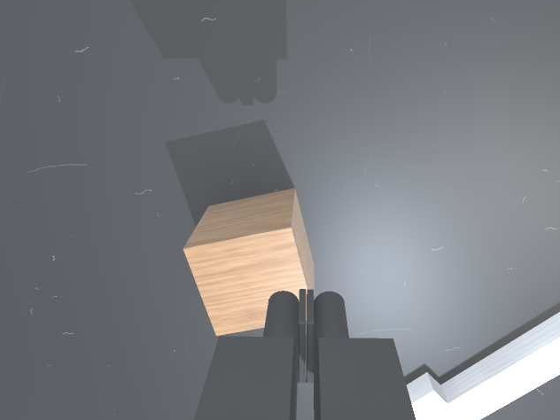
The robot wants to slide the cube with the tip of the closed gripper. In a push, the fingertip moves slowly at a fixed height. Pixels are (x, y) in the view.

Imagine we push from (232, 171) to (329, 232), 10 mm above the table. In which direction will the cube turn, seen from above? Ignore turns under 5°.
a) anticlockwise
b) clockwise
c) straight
b
